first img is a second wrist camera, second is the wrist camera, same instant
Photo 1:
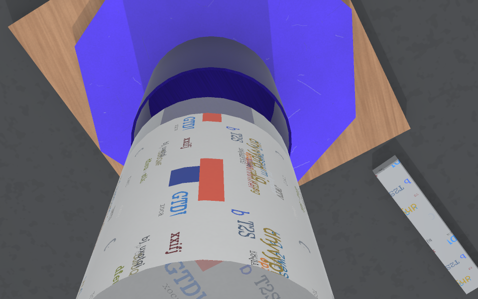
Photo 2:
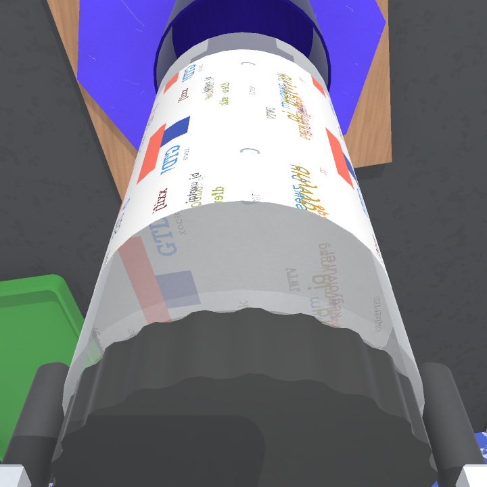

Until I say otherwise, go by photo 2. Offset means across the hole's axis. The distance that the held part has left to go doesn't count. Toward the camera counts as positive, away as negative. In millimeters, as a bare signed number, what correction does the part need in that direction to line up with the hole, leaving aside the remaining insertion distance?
2
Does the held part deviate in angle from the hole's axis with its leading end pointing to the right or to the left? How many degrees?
0°
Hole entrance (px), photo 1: (211, 145)
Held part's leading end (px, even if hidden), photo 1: (209, 173)
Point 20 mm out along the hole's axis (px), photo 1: (211, 164)
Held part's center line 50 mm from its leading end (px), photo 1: (207, 244)
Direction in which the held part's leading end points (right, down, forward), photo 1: [-0.04, -0.40, 0.92]
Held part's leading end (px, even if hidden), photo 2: (242, 121)
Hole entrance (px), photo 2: (242, 82)
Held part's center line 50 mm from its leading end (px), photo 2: (243, 194)
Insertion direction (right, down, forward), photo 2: [0.00, -0.60, 0.80]
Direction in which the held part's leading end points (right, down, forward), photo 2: [0.00, -0.60, 0.80]
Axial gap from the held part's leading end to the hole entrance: 3.2 cm
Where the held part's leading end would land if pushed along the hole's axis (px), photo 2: (242, 87)
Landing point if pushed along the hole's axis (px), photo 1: (209, 141)
